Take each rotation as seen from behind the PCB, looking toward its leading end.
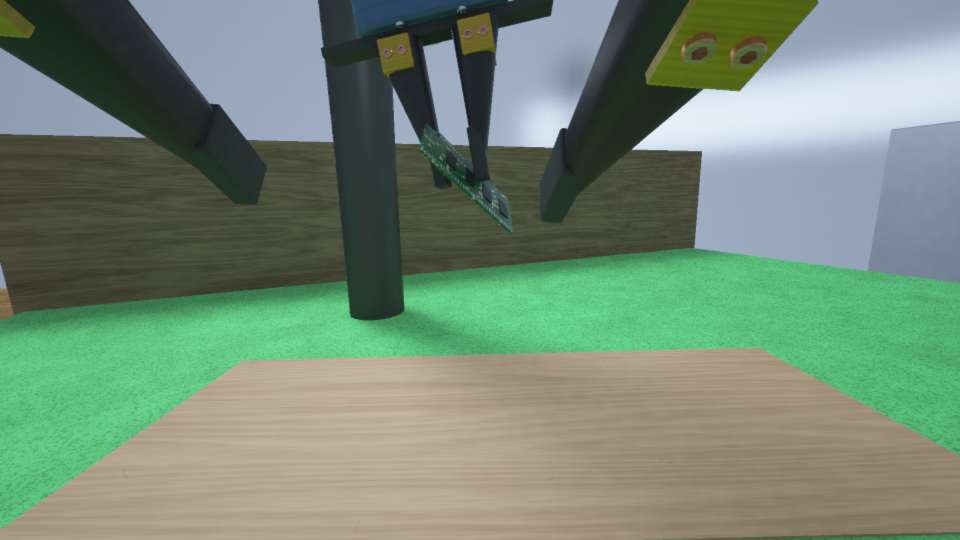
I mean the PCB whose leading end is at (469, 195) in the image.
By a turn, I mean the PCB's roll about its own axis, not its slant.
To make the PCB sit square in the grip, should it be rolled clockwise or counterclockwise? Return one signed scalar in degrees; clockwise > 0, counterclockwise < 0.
-32
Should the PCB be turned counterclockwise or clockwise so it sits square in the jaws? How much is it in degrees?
counterclockwise, 32°
